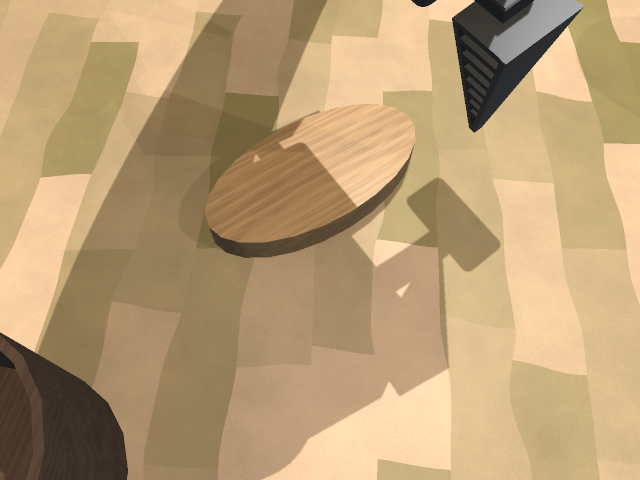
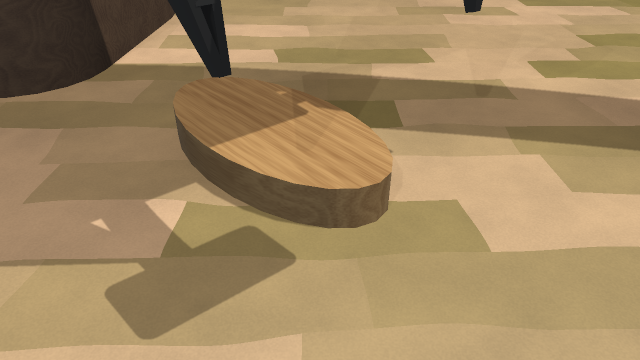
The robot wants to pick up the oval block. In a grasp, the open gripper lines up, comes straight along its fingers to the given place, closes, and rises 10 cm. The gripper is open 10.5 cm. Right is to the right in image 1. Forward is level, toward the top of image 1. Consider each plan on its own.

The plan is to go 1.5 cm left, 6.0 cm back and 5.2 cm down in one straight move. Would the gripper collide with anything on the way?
Yes

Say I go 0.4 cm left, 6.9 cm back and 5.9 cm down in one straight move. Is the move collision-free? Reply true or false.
false

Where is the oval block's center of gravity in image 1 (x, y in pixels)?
(315, 177)

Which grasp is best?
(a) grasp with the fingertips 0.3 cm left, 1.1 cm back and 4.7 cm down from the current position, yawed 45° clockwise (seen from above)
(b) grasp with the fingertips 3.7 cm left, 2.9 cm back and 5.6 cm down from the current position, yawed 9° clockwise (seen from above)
(b)

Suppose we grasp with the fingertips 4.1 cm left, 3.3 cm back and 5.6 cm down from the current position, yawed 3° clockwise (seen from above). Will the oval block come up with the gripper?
Yes.

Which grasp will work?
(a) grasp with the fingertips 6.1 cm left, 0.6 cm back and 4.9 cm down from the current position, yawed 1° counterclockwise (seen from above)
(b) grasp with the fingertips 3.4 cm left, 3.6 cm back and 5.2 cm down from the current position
(b)

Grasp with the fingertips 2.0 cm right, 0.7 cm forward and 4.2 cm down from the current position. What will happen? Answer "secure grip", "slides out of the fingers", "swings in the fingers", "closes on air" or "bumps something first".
closes on air

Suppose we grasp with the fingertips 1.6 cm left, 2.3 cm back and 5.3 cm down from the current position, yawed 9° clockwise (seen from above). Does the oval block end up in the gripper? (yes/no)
yes

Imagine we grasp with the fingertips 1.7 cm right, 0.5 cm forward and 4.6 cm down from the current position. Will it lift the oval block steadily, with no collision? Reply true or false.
false
